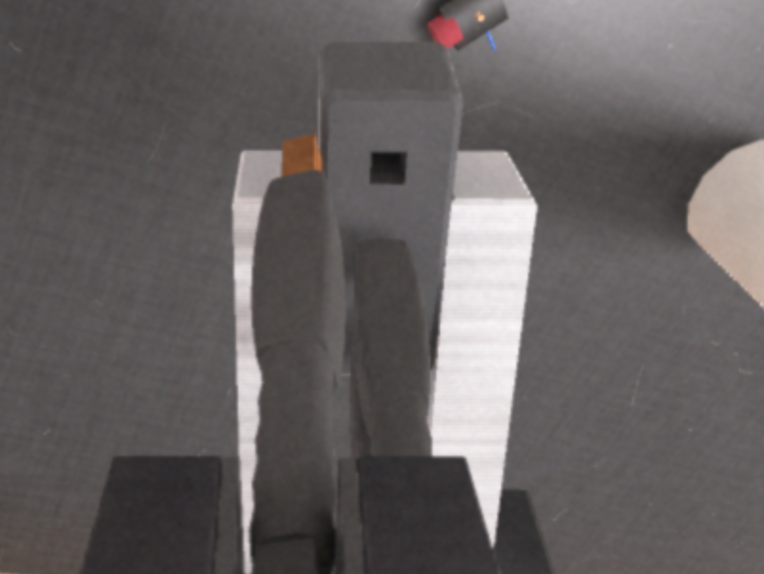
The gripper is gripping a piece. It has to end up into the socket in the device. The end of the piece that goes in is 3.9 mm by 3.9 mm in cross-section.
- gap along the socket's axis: 0.4 mm
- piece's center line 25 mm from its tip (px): (299, 261)
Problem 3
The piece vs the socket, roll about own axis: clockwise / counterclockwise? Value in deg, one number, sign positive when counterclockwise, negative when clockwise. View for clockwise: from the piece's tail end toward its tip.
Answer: 14
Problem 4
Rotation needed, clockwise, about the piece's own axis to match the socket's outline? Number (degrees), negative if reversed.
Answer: 14
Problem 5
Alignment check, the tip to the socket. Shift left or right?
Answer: right
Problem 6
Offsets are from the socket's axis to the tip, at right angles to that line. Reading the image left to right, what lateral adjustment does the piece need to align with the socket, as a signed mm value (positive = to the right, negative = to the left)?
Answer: +10.1 mm
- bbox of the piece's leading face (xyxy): [282, 132, 322, 169]
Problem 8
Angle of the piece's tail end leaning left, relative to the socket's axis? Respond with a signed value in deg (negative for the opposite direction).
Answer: 1
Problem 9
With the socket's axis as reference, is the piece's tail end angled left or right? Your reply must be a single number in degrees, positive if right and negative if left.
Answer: -1
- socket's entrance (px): (387, 168)
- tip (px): (302, 151)
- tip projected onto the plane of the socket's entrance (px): (302, 150)
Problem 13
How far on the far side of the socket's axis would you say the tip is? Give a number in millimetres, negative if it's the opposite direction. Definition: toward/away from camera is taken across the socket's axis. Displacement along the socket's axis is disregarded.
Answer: -3.3
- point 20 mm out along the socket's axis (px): (399, 254)
